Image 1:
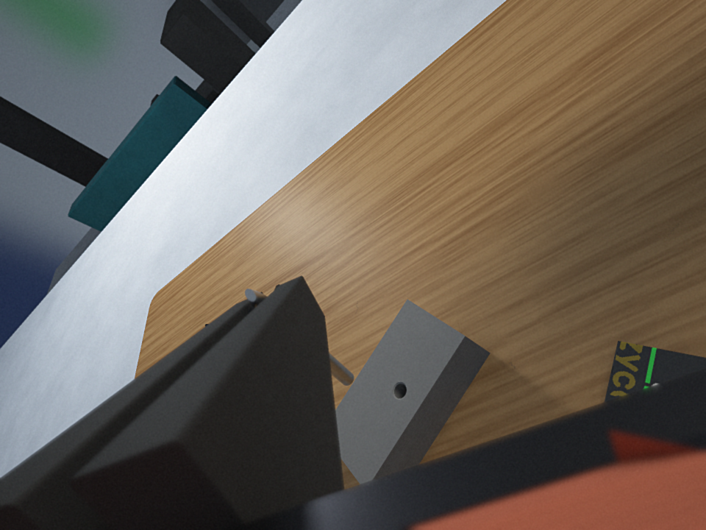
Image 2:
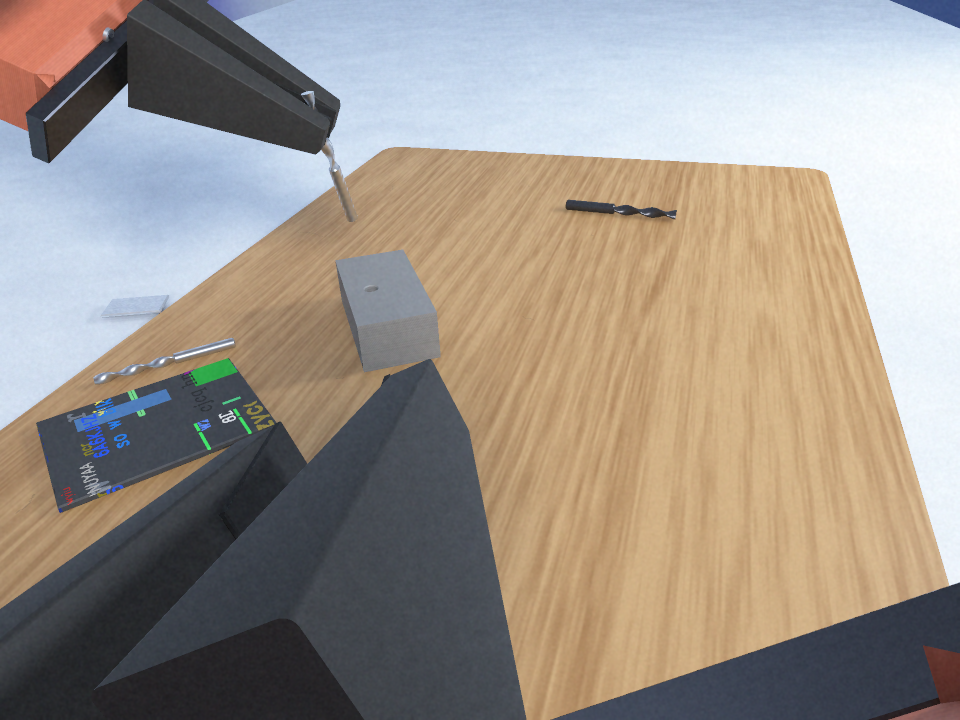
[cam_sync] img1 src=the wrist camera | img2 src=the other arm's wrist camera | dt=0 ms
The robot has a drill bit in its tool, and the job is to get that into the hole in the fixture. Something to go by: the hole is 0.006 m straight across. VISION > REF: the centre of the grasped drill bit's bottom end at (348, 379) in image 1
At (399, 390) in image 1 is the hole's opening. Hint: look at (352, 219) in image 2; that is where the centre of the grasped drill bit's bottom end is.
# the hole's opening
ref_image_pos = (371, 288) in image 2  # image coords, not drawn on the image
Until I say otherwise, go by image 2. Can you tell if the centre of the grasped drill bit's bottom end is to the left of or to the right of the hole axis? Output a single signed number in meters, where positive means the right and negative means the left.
-0.004
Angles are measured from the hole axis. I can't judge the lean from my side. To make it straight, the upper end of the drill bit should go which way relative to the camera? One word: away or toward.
away
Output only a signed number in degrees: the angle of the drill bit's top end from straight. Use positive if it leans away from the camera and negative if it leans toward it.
-15
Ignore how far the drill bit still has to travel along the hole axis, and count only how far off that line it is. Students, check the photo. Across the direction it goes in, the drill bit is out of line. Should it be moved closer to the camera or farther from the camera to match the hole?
Closer
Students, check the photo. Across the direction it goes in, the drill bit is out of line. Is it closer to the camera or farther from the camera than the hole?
Farther
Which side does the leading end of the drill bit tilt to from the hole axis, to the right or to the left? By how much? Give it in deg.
9° right
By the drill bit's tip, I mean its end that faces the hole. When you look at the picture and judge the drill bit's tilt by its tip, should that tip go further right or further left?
The tip should go further left.
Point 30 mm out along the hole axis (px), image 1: (351, 371)
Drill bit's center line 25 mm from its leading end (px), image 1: (315, 351)
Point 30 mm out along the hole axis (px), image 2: (362, 225)
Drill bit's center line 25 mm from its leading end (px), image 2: (335, 170)
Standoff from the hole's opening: 0.033 m
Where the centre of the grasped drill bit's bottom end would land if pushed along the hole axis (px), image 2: (362, 287)
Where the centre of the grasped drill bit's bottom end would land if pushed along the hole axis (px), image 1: (402, 399)
